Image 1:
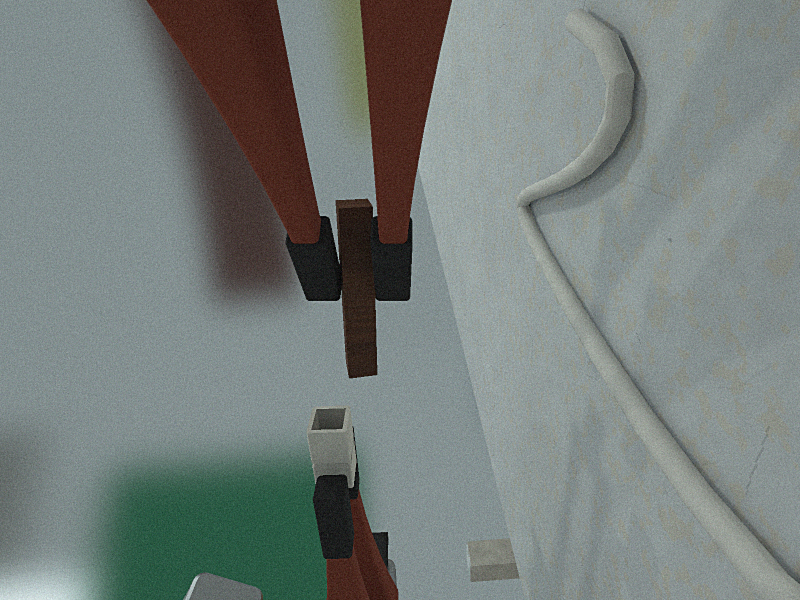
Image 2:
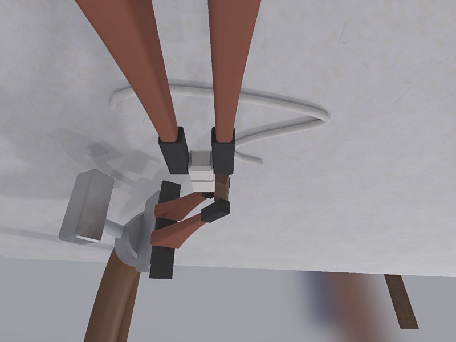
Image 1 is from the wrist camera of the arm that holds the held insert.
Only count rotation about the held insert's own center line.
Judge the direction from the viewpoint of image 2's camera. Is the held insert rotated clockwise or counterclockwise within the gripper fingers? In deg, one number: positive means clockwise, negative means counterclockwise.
12

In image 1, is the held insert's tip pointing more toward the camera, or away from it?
Away
